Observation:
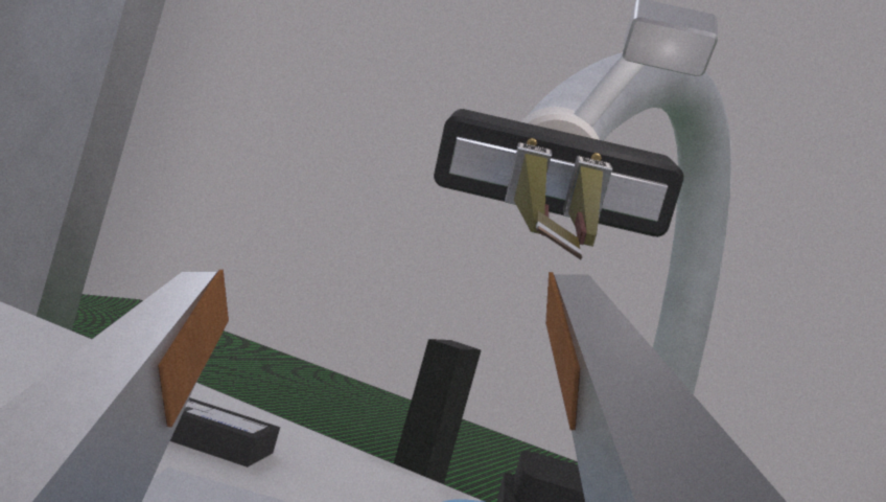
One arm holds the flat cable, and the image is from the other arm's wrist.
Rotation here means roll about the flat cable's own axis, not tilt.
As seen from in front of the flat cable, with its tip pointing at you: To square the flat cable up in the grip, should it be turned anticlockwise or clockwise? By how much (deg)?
anticlockwise, 21°
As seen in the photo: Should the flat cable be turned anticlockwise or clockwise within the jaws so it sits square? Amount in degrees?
anticlockwise, 21°
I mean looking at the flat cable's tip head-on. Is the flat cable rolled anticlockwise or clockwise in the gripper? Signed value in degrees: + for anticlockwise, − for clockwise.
-21
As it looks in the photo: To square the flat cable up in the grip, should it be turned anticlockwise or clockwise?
anticlockwise
